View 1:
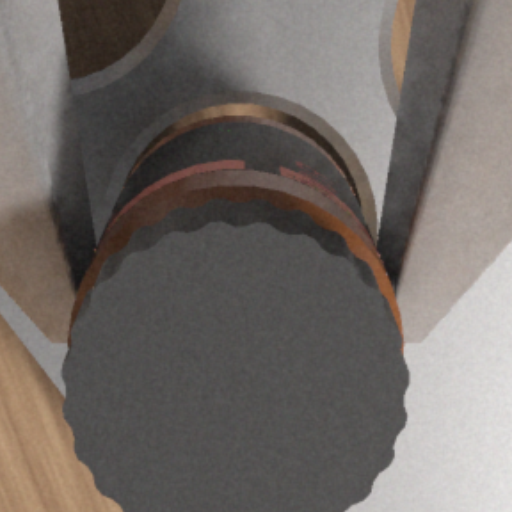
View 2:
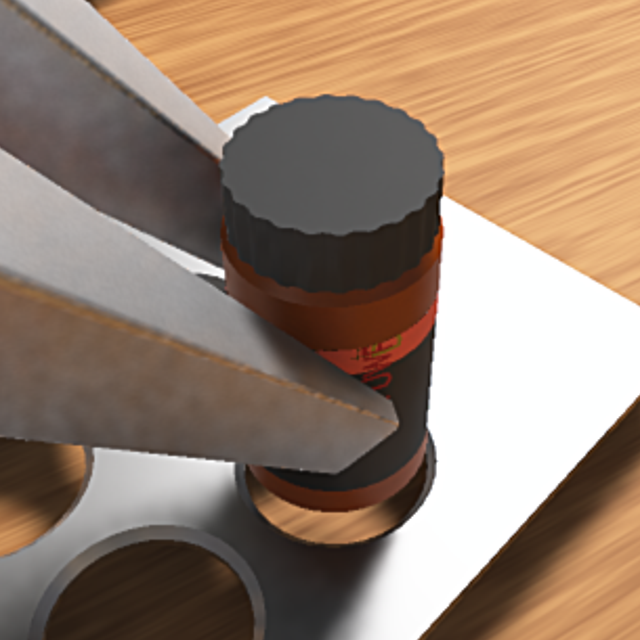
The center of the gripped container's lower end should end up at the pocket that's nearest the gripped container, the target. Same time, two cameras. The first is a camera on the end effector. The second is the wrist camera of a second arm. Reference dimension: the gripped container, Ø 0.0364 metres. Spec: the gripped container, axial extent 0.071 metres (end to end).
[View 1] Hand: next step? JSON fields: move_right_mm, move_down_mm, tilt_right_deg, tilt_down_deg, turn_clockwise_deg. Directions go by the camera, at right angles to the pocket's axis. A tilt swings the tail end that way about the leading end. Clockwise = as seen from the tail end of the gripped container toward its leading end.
{"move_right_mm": 0.4, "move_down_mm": 0.3, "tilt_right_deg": 0, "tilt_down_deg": 0, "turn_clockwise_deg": 0}
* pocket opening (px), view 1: (239, 234)
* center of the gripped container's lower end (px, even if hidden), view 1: (237, 242)
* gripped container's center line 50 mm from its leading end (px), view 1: (236, 336)
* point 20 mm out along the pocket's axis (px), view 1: (239, 264)
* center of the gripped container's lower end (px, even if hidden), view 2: (335, 439)
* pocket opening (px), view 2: (336, 457)
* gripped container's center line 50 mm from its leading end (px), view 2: (333, 258)
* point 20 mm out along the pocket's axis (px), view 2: (335, 395)
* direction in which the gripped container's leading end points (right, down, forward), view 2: [-0.03, 0.73, 0.68]
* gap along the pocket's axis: 6.7 mm
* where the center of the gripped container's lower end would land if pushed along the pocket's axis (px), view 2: (335, 459)
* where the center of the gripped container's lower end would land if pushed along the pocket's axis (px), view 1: (237, 232)
